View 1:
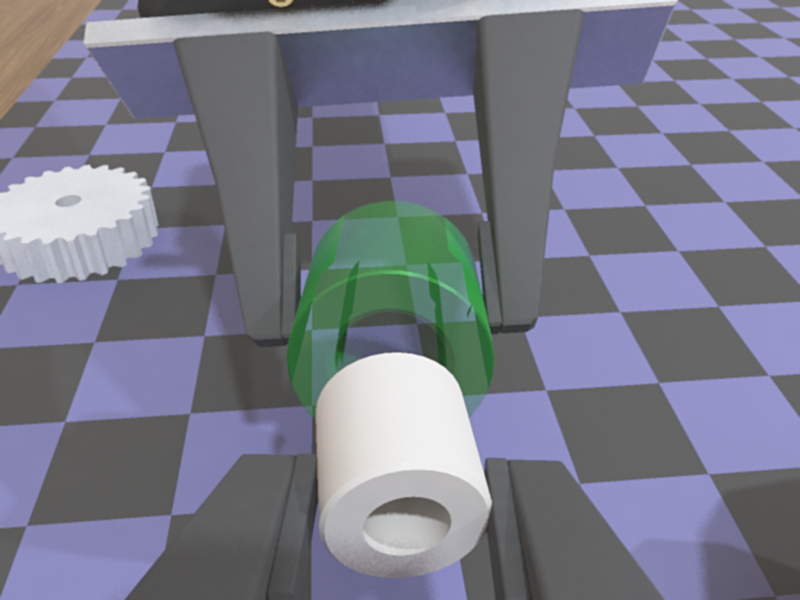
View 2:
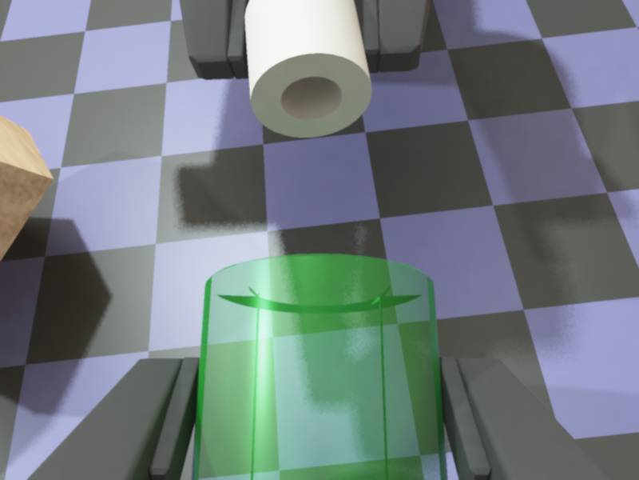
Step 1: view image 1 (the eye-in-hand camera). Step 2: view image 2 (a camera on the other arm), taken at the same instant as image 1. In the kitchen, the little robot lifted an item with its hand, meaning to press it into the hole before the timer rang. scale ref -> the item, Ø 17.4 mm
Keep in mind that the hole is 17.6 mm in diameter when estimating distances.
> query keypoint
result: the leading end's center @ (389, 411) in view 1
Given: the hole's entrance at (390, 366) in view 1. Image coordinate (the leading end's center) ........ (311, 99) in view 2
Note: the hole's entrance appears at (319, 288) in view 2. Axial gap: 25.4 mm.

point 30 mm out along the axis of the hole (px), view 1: (385, 500)
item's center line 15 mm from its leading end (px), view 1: (405, 512)
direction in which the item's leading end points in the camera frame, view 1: [-0.11, -0.56, 0.82]
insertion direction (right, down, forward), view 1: [0.01, -0.45, 0.89]
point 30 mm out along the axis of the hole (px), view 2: (319, 108)
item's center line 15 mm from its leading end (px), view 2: (301, 25)
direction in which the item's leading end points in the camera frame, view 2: [0.11, 0.88, -0.47]
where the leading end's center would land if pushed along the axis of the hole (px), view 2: (310, 269)
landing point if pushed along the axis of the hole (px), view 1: (393, 311)

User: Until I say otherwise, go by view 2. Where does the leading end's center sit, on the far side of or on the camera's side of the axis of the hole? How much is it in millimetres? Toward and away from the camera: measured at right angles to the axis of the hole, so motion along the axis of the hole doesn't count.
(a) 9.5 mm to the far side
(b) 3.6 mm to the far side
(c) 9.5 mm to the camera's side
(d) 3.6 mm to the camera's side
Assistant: c

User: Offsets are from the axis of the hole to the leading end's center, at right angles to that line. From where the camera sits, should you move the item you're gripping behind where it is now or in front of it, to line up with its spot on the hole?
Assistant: Behind

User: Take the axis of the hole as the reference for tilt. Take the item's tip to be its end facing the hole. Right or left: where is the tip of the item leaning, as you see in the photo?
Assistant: right

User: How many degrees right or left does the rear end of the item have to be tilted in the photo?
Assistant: 6.3° right.

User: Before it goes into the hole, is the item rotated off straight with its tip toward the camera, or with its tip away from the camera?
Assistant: It's rotated with its tip toward the camera.

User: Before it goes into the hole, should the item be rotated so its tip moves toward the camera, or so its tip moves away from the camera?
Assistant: It should be rotated so its tip moves away from the camera.

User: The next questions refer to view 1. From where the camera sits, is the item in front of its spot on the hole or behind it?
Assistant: in front
